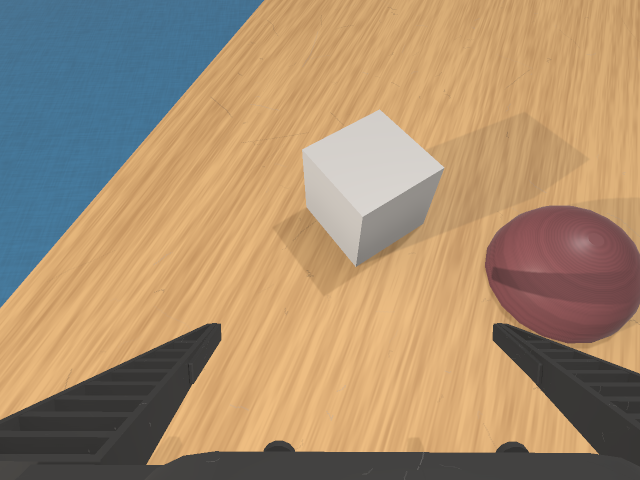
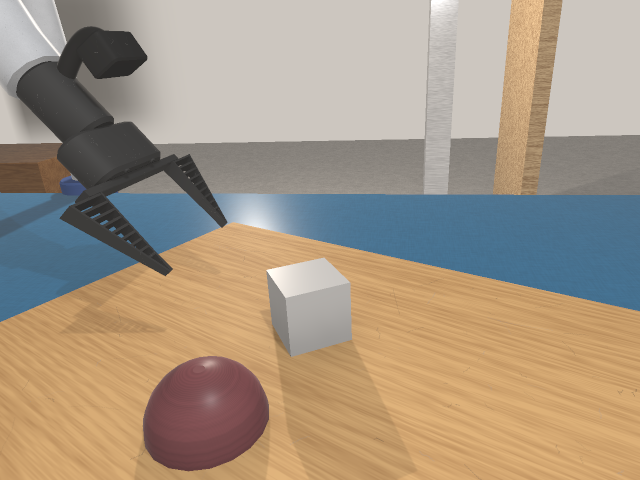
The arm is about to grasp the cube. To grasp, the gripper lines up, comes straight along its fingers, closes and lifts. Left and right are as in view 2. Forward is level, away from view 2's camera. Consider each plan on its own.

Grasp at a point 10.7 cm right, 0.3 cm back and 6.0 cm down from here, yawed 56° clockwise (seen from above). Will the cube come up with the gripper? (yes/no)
no

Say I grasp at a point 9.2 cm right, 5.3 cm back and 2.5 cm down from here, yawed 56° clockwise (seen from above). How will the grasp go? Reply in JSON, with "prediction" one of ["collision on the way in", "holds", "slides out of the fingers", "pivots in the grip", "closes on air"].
{"prediction": "holds"}

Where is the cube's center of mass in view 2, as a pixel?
(308, 304)

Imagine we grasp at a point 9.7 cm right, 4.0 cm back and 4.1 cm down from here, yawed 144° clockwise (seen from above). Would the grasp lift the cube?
Yes.

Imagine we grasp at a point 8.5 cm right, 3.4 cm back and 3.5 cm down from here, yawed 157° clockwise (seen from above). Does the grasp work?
Yes.

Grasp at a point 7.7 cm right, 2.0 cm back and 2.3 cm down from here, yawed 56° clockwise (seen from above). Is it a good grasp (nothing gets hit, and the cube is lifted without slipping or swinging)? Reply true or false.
true

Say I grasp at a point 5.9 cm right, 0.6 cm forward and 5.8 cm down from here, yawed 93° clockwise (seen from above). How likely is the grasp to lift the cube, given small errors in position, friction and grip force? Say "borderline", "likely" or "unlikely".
unlikely

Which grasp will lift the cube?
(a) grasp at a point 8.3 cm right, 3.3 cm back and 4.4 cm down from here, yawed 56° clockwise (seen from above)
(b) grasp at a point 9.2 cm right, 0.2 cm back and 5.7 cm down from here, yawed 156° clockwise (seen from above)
(a)

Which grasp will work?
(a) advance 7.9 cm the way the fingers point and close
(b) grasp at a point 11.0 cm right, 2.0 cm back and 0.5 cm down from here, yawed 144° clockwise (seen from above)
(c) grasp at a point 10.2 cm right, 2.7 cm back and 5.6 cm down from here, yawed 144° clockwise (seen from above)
(c)

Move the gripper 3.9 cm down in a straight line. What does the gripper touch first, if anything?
Nothing

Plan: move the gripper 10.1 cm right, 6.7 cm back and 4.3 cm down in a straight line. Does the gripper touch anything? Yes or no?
Yes

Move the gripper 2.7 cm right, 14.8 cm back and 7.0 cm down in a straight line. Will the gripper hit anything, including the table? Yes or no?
Yes
